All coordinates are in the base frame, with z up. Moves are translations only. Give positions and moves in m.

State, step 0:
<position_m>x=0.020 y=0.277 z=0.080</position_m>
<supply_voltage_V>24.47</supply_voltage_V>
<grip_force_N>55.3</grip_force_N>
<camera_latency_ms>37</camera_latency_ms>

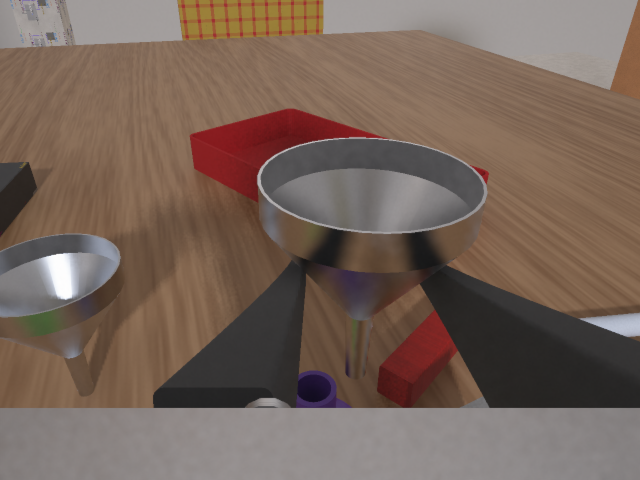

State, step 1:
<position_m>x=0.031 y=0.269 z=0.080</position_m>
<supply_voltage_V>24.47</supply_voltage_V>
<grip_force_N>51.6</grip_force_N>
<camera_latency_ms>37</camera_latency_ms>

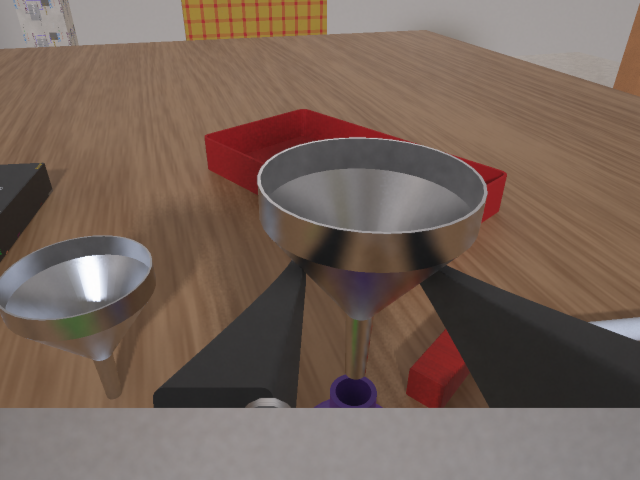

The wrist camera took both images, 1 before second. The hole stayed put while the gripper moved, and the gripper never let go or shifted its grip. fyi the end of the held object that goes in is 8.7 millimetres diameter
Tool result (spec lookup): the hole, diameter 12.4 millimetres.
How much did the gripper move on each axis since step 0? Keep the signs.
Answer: x=0.011 y=-0.008 z=0.000

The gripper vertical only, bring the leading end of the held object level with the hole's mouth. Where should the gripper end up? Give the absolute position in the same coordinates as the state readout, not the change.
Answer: x=0.031 y=0.269 z=0.070

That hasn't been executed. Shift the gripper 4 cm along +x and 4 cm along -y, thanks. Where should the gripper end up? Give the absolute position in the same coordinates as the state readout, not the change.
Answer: x=0.071 y=0.229 z=0.080
